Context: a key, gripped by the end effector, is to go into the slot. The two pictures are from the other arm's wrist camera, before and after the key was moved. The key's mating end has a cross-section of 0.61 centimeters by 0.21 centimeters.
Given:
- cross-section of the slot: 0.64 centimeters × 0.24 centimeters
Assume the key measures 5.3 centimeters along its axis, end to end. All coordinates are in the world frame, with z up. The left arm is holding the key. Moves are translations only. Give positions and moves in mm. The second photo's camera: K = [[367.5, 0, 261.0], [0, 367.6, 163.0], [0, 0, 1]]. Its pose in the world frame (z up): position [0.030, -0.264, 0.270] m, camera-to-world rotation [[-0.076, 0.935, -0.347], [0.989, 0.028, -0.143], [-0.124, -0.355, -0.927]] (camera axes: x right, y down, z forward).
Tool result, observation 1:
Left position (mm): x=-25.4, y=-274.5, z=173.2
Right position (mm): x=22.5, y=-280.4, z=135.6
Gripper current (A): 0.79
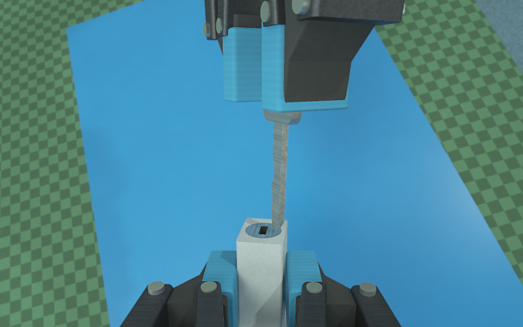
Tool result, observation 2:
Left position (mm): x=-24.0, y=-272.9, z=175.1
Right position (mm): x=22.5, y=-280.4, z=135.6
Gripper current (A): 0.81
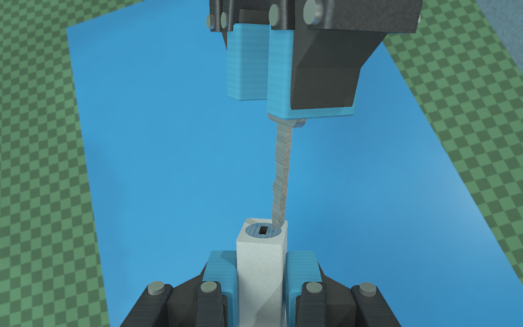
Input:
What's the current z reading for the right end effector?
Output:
135.6

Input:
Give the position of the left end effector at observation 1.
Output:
x=-25.4, y=-274.5, z=173.2
